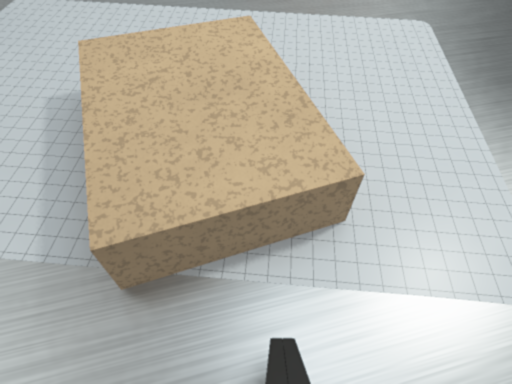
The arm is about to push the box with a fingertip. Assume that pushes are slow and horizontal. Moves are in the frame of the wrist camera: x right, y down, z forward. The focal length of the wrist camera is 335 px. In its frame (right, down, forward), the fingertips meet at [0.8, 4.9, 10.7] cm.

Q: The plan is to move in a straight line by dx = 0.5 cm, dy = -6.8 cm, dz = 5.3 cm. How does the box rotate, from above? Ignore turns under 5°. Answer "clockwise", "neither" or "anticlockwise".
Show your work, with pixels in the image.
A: The push goes from [281, 347] to [283, 152].
In the image, it goes mostly up.
The center of mass is at [199, 122]. Projected to the push's height, it's at [200, 126].
The push's line passes right of the center of mass.
Pushing up, right of the center of mass, turns it counterclockwise.
Answer: anticlockwise

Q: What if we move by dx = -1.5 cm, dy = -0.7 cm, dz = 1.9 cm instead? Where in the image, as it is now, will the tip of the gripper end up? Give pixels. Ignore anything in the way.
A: [236, 305]
